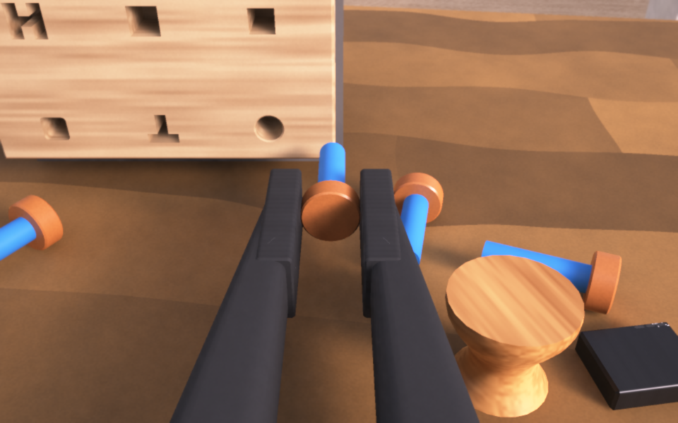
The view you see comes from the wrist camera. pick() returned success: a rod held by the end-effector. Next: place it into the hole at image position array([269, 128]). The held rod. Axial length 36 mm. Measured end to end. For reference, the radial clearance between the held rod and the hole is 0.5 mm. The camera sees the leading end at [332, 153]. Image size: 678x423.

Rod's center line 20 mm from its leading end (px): [331, 186]
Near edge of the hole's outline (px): [270, 116]
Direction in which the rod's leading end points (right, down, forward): [0.00, -0.56, 0.83]
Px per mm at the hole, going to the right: 3.0
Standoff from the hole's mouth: 10 mm
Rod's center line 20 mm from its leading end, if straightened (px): [331, 186]
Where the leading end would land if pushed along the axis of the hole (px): [332, 138]
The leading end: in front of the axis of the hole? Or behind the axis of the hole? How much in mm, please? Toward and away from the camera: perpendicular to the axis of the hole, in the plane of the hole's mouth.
1 mm behind
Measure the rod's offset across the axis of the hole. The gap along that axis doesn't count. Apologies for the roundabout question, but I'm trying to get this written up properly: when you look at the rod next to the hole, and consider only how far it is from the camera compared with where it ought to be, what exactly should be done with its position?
Move it closer to the camera
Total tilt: 0.4°
